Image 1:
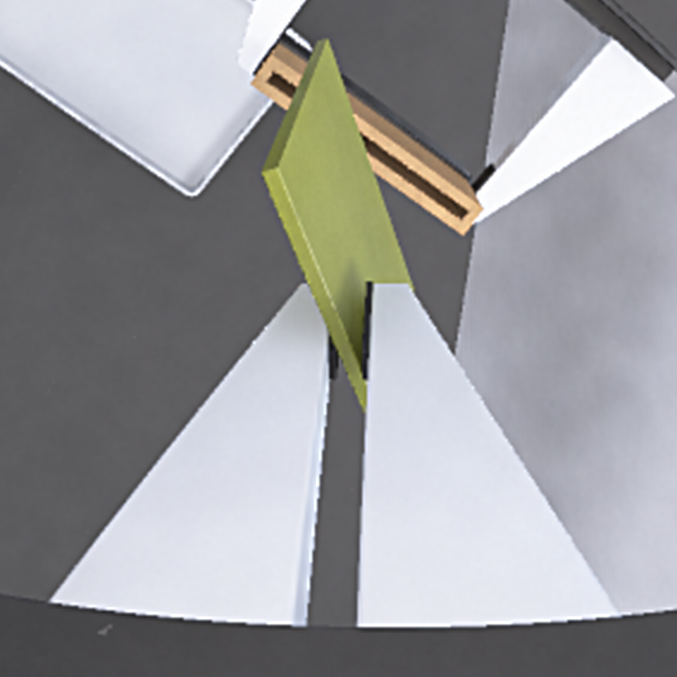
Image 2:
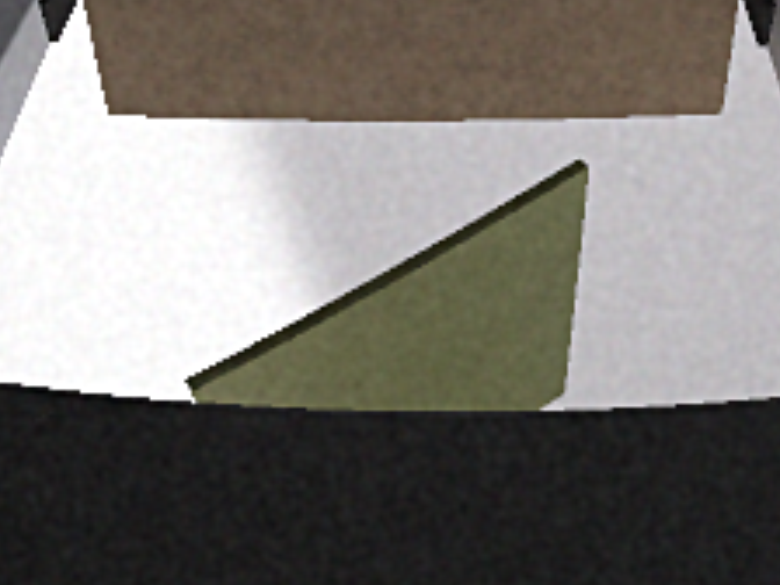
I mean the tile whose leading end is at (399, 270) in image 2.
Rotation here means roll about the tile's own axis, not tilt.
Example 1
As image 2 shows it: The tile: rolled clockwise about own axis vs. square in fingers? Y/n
yes
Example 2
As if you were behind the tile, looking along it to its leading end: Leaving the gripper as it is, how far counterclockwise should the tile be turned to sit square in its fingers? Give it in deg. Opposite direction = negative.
-17
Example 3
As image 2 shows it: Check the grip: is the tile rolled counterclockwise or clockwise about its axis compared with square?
clockwise
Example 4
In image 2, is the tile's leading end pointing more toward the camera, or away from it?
toward
